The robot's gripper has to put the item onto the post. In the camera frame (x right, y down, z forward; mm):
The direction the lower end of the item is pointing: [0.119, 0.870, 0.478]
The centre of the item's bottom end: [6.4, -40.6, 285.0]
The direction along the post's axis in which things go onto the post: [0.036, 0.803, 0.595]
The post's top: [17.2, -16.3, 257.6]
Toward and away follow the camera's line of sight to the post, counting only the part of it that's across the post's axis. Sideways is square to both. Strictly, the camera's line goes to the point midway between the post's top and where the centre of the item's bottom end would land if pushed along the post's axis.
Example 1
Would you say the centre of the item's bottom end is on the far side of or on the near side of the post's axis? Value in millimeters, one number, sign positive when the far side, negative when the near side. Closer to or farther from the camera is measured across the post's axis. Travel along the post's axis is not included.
36.2
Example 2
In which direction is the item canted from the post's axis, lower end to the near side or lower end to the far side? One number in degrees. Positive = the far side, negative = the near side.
-8
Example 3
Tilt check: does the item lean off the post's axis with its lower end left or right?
right
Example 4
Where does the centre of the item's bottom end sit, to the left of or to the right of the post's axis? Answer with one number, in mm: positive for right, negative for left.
-11.7
